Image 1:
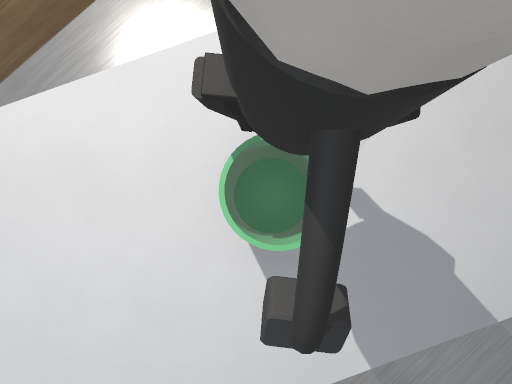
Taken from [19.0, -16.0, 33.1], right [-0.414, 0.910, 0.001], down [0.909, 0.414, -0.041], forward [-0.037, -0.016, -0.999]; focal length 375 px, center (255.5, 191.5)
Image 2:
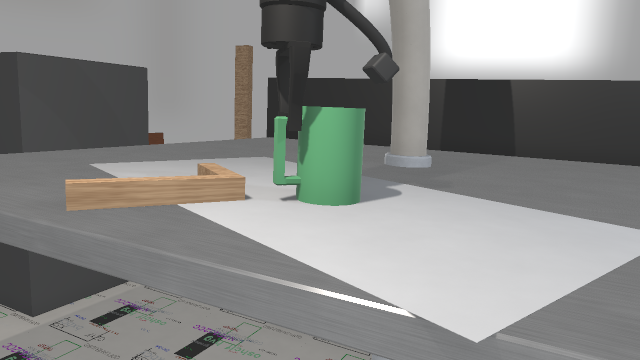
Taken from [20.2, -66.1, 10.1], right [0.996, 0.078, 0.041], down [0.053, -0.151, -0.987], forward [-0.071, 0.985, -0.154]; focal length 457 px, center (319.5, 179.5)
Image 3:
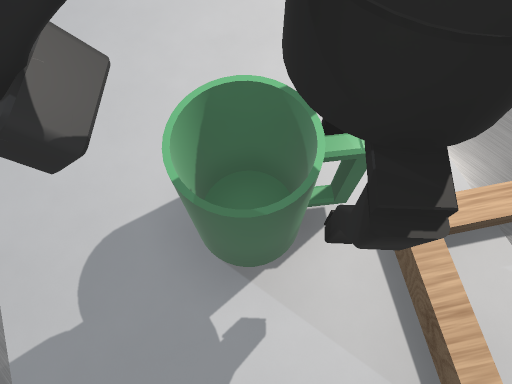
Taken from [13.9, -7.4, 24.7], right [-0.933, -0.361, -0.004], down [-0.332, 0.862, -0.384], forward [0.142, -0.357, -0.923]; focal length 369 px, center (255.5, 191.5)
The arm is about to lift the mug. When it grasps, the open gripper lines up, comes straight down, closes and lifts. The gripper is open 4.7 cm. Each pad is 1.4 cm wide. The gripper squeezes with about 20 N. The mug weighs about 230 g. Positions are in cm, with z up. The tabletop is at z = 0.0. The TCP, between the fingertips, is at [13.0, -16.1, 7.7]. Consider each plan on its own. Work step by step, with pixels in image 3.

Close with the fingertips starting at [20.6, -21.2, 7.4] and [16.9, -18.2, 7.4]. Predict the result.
Open fingertips: [235, 65] and [276, 125]
Their height above the table: 7.4 cm
Way in: a finger hits the mug at [289, 87].
Answer: A finger hits the mug on the way in.

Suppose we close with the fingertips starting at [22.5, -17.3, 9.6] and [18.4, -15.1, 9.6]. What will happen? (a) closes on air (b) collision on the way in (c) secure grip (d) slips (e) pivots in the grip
Open fingertips: [168, 82] and [227, 143]
Their height above the table: 9.6 cm
Way in: clear.
The fingers overlap it by 0.7 cm from their tips.
Width at the pads: 0.5 cm
Once gripped, the pads press on it head-on.
Weight: about 230 g
Center of mass: [257, 189], 3.9 cm horizontally from the middle of where it's gripped
The pads can hold that.
Answer: c

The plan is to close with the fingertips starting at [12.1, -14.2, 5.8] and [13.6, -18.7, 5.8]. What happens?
Open fingertips: [335, 229] and [331, 151]
Their height above the table: 5.8 cm
Way in: clear.
The fingers overlap it by 3.3 cm from their tips.
Width at the pads: 0.9 cm
Once gripped, the pads press on it head-on.
Weight: about 230 g
Center of mass: [257, 189], 4.6 cm horizontally from the middle of where it's gripped
The pads can hold that.
Answer: It's held firmly, and lifts cleanly.

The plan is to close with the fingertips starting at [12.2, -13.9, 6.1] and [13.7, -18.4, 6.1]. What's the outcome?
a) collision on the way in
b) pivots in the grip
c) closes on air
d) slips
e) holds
Open fingertips: [332, 232] and [329, 152]
Their height above the table: 6.1 cm
Way in: clear.
The fingers overlap it by 3.0 cm from their tips.
Width at the pads: 0.9 cm
Once gripped, the pads press on it head-on.
Weight: about 230 g
Center of mass: [257, 189], 4.0 cm horizontally from the middle of where it's gripped
The pads can hold that.
Answer: e

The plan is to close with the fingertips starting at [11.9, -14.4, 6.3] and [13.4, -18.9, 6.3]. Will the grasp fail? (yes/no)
Open fingertips: [341, 224] and [337, 145]
Their height above the table: 6.3 cm
Way in: clear.
The fingers overlap it by 2.8 cm from their tips.
Width at the pads: 1.1 cm
Once gripped, the pads press on it head-on.
Weight: about 230 g
Center of mass: [257, 189], 4.8 cm horizontally from the middle of where it's gripped
The pads can hold that.
Answer: no

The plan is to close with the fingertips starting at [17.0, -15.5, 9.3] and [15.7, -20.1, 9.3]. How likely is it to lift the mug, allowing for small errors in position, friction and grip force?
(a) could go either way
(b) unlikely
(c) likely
Open fingertips: [258, 148] and [312, 83]
Their height above the table: 9.3 cm
Way in: clear.
The fingers overlap it by 1.0 cm from their tips.
Width at the pads: 0.5 cm
Once gripped, the pads press on it about 5° from head-on.
Weight: about 230 g
Center of mass: [257, 189], 3.0 cm horizontally from the middle of where it's gripped
The pads can hold that.
Answer: c
